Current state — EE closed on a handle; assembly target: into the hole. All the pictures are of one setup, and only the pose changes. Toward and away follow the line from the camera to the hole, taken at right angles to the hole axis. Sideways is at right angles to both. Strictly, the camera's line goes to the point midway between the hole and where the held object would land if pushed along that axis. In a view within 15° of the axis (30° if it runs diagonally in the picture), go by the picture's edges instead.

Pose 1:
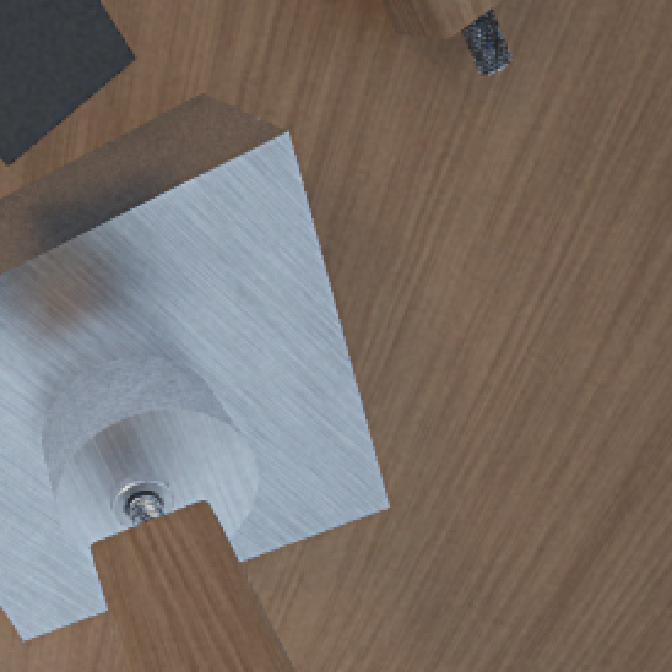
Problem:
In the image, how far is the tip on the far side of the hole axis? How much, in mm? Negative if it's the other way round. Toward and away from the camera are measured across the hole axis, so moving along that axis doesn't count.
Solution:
0.0

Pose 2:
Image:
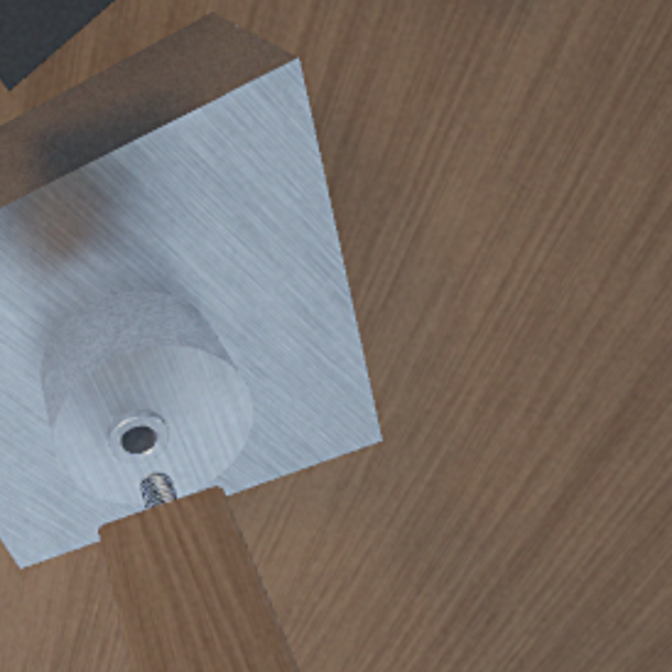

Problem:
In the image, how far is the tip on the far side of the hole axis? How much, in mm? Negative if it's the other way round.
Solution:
3.6

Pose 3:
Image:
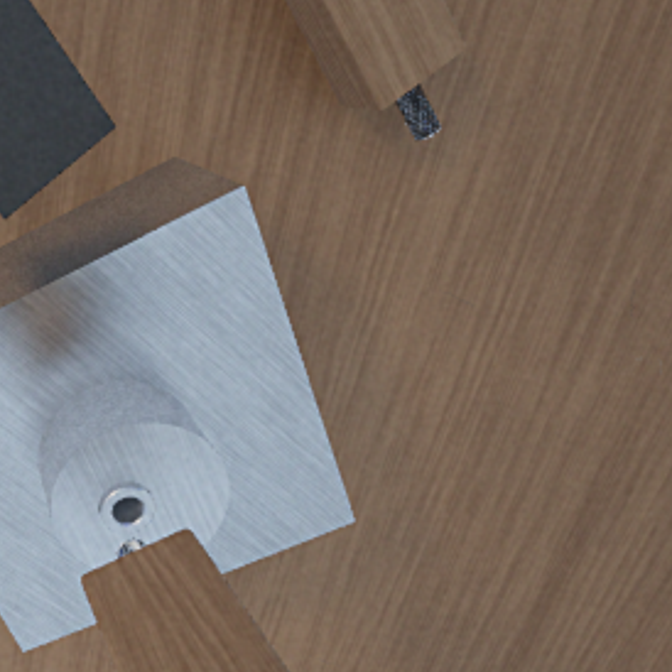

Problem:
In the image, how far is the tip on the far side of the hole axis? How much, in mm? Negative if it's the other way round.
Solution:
-1.7

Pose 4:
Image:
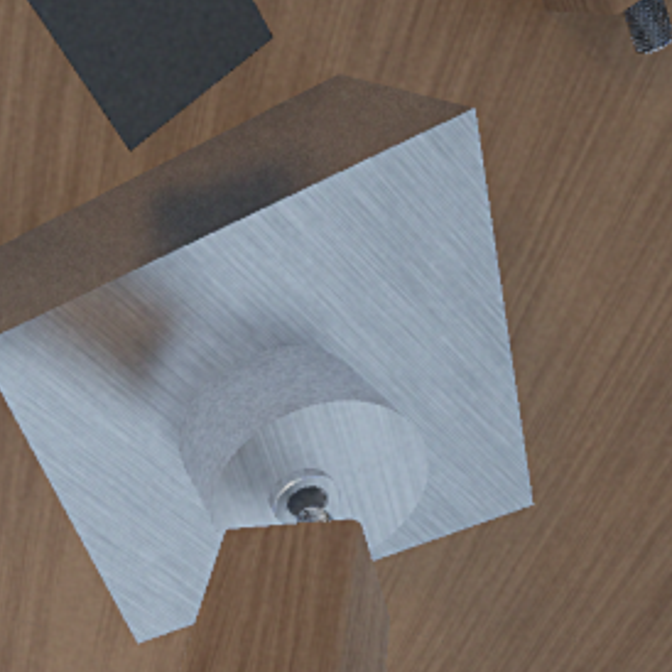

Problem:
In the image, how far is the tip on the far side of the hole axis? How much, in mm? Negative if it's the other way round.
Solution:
2.9

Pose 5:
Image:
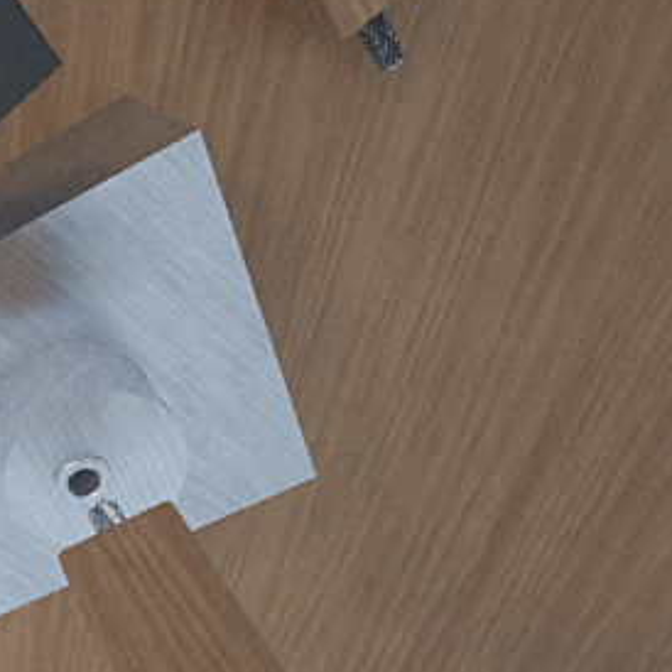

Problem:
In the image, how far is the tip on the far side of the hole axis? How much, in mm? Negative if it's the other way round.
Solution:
-1.3

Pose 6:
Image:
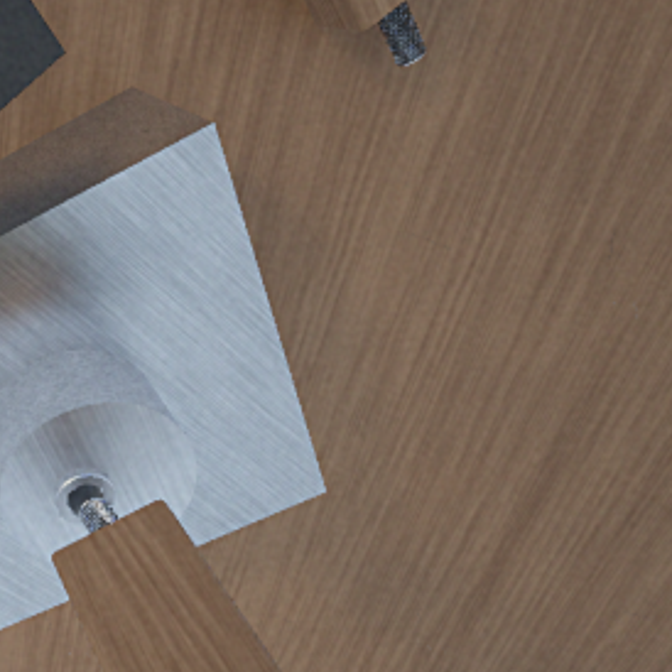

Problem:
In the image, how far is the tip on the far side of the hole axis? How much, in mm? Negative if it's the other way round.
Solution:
2.0

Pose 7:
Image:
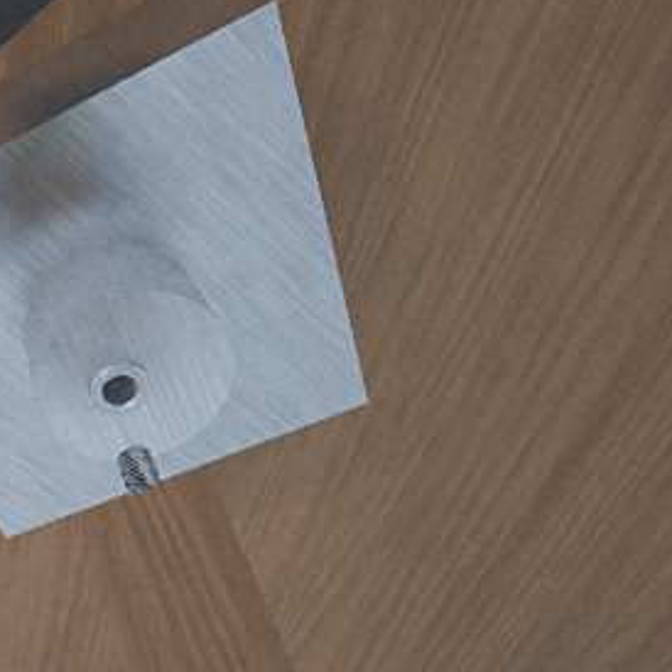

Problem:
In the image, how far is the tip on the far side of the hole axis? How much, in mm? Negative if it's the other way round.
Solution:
4.7

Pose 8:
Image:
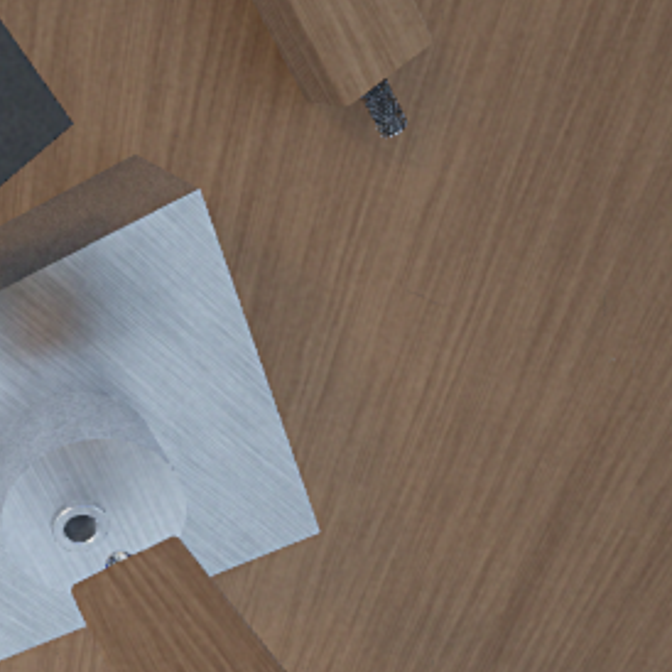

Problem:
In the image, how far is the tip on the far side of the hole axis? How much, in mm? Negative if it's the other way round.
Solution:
5.9
